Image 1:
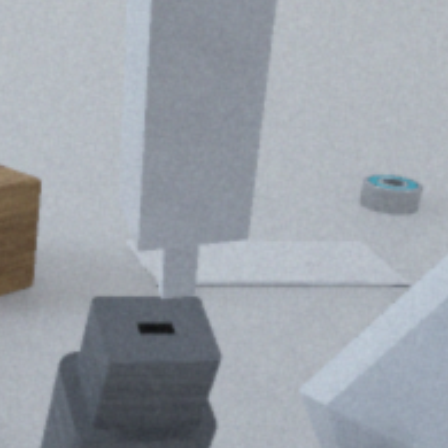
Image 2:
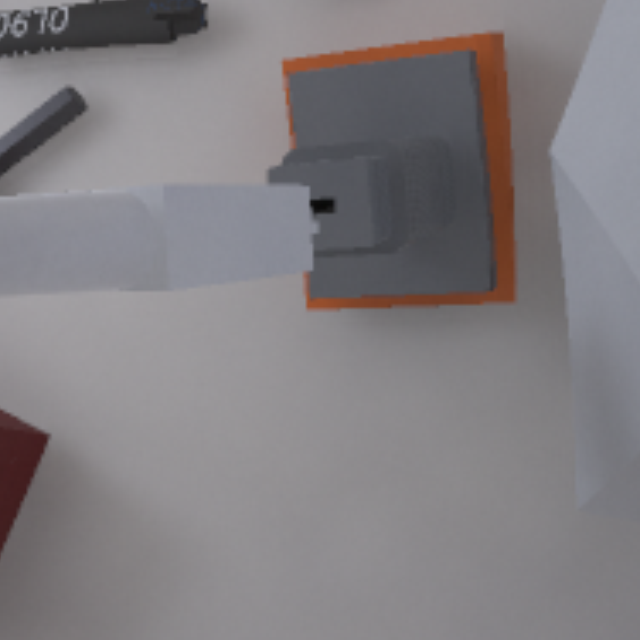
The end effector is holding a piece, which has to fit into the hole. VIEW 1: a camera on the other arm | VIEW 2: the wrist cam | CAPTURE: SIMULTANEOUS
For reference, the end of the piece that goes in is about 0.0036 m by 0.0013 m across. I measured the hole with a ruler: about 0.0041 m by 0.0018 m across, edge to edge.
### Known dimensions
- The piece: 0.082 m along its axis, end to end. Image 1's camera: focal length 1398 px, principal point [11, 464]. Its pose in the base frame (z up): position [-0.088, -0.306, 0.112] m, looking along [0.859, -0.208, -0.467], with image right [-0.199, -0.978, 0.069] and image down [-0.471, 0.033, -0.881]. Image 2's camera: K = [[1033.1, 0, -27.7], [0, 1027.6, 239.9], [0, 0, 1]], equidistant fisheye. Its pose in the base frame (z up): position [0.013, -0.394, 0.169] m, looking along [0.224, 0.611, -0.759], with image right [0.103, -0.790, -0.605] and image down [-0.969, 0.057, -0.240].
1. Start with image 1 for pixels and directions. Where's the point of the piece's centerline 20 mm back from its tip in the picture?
[189, 126]
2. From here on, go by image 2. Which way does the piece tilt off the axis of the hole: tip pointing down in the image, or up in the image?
down
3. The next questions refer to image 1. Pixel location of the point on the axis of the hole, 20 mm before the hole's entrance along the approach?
[198, 179]
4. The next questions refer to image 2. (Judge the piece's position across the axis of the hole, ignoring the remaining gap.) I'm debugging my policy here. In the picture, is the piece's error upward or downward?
Downward
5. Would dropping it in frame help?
No
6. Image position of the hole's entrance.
[319, 206]
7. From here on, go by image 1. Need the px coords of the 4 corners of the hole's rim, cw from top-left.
[136, 323], [172, 322], [175, 333], [140, 334]
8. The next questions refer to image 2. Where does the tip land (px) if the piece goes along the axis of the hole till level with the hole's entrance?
[323, 222]
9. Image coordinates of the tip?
[305, 227]
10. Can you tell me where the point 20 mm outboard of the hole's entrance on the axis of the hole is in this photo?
[259, 221]
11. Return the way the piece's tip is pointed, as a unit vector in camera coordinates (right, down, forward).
[0.72, -0.04, 0.70]
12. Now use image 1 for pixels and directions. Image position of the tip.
[176, 293]
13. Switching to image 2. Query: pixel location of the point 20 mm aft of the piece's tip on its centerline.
[212, 233]
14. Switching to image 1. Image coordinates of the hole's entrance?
[156, 328]
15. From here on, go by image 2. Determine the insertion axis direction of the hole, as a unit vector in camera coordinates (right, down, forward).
[0.60, -0.11, 0.79]
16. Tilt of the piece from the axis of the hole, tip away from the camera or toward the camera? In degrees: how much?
toward, 7°
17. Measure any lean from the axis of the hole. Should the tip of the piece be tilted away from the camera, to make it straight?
Yes
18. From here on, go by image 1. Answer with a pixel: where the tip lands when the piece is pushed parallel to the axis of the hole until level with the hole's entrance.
[162, 340]
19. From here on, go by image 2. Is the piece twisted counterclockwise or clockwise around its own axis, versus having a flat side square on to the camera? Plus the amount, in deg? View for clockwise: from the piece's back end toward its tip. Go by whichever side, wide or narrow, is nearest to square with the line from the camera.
Hard to tell from this view: probably between 10° clockwise and 19° counterclockwise. A closer look or another angle would help.
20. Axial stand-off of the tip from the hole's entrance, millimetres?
7 mm
